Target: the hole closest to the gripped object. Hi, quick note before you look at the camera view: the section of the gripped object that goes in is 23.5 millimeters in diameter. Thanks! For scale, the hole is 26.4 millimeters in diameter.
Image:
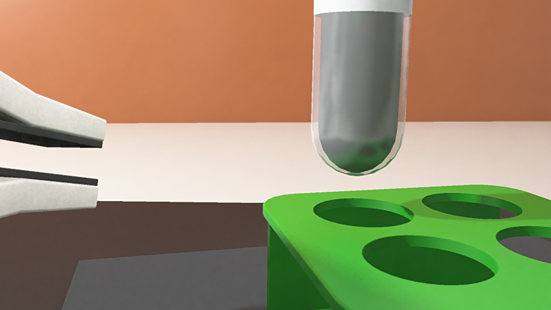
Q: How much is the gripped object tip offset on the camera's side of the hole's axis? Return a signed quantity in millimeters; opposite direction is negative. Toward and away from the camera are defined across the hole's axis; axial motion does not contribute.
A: 1.3
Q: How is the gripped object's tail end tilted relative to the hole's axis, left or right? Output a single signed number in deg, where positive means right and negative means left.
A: 0
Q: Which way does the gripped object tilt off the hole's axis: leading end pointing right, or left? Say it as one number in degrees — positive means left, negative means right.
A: 0
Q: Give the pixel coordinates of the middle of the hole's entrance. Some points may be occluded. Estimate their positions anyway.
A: [362, 211]
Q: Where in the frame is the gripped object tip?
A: [355, 174]
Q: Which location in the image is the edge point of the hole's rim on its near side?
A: [362, 227]
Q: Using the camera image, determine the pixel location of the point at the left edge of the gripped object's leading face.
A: [346, 173]
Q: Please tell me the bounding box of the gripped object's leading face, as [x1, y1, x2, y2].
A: [346, 172, 364, 176]
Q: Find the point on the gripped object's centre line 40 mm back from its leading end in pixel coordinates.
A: [362, 14]
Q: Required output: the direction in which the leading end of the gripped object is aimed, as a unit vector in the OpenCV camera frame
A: [-0.02, 0.98, 0.18]
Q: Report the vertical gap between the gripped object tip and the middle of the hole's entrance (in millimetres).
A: 10.2 mm
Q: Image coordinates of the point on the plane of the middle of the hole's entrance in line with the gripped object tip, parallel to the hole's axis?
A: [353, 212]
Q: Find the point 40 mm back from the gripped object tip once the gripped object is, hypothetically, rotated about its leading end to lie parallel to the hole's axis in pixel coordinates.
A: [362, 14]
